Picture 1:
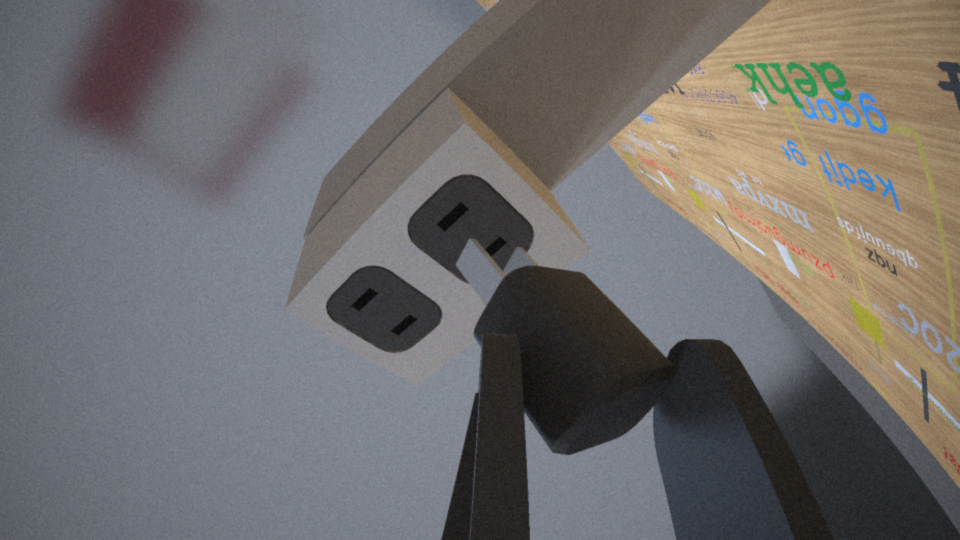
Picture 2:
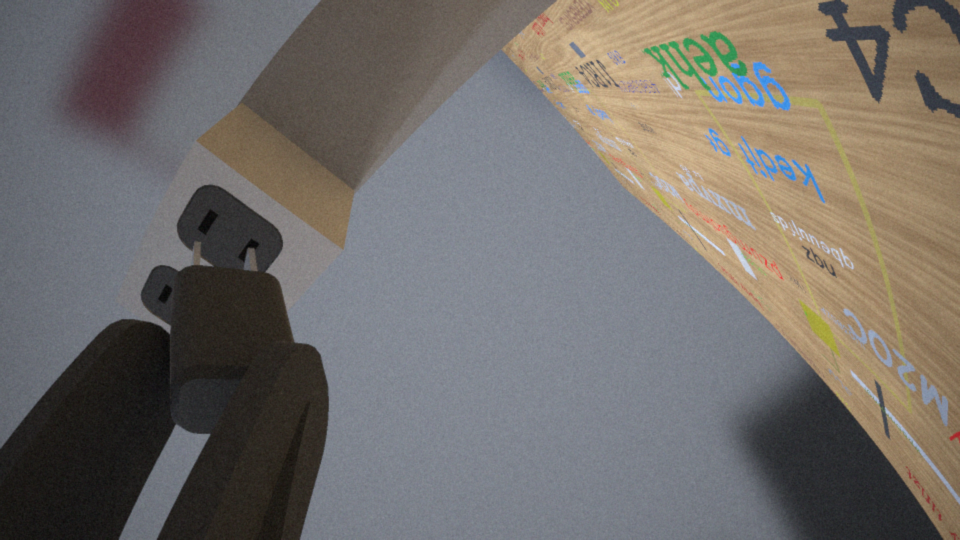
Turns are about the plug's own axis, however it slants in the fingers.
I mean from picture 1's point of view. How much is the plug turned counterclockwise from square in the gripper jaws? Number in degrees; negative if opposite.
-27
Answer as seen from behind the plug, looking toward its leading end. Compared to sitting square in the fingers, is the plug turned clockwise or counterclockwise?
Clockwise
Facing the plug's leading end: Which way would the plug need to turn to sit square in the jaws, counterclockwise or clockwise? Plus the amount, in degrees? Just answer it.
Clockwise, 27°
